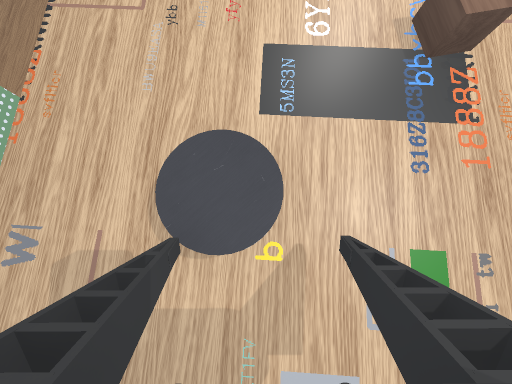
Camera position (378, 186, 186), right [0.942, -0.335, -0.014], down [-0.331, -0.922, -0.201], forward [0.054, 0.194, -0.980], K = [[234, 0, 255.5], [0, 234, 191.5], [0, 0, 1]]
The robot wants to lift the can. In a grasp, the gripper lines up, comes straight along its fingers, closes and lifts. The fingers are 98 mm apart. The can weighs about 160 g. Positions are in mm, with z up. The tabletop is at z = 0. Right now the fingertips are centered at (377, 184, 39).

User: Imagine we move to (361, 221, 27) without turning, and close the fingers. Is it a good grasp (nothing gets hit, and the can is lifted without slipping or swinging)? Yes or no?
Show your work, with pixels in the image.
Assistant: Open fingertips: (148, 200) and (290, 199)
Their height above the table: 27 mm
Way in: clear.
The fingers overlap it by 12 mm from their tips.
Width at the pads: 84 mm
Once gripped, the pads press on it about 5° from head-on.
Weight: about 160 g
Center of mass: (223, 194)
The pads can hold that.
Answer: Yes
